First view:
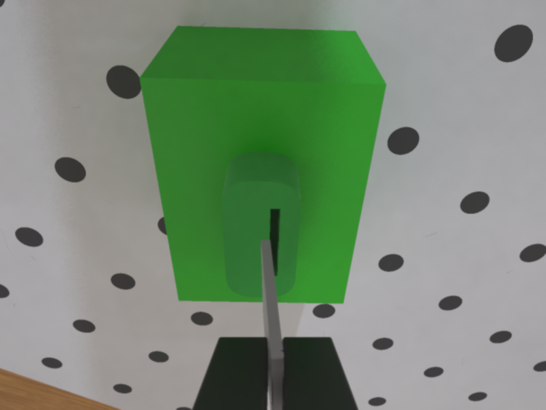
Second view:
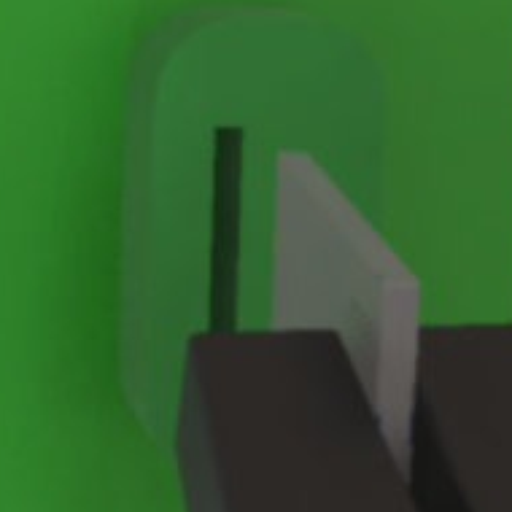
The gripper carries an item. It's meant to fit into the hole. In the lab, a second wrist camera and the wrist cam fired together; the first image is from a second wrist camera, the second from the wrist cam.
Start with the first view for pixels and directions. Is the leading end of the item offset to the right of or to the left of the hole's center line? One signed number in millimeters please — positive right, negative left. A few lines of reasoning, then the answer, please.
Leading end at (266, 278), hole at (274, 244)
Gap along the axis ≈ 12.2 mm
Pushed straight in, it lands at (267, 244)
Its miss has a component of 7.1 px left
Scale that way ≈ 3.73 px/mm
Offset = 7.1 / 3.73 = 1.9 mm
Final answer: -1.9
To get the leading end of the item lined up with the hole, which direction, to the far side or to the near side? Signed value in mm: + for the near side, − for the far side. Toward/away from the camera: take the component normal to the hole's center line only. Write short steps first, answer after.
The first view: leading end at (266, 278), hole at (274, 244)
The second view: leading end at (286, 296), hole at (224, 264)
Let g be the gap along the axis, d the offset away from the first view's camera, and s the offset to the right in the first view
s ≈ -1.9 mm
In the first view it looks 8.3 mm out along the axis: 0.68 g + 0.73 d + 0.01 s = 8.3
In the second view it looks 5.2 mm out along the axis: 0.33 g - 0.64 d - 0.7 s = 5.2
Solving: g = 12.1 mm, d = 0.2 mm
Final answer: 0.2
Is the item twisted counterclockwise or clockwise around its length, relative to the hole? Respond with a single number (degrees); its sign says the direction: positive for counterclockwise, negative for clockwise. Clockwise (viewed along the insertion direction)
2
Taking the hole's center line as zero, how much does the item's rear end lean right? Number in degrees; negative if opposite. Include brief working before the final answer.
Leading end at (266, 278)
30 mm back along its center line: (276, 391)
If it were straight, that would be at (263, 399)
The difference has a component of 13.1 px right
At about 5.41 px/mm, that's 13.1 / 5.41 = 2.4 mm
Its rear end leans asin(2.4 / 30) = 5° that way, so its leading end points left
Final answer: 5
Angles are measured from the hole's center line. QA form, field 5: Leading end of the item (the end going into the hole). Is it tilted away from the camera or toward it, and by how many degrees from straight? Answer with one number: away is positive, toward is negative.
5°
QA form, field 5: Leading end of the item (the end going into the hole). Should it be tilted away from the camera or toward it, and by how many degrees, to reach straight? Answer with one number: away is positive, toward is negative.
-5°
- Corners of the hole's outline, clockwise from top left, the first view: (270, 208), (280, 208), (277, 276), (268, 275)
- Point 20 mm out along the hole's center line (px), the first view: (273, 304)
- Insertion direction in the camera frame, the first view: [0.00, -0.60, 0.80]
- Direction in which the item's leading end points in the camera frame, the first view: [-0.08, -0.53, 0.84]
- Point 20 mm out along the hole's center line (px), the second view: (291, 324)
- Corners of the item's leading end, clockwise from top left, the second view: (277, 151), (304, 151), (294, 436), (268, 436)
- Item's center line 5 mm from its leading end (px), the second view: (299, 318)
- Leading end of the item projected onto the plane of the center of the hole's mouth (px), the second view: (246, 262)
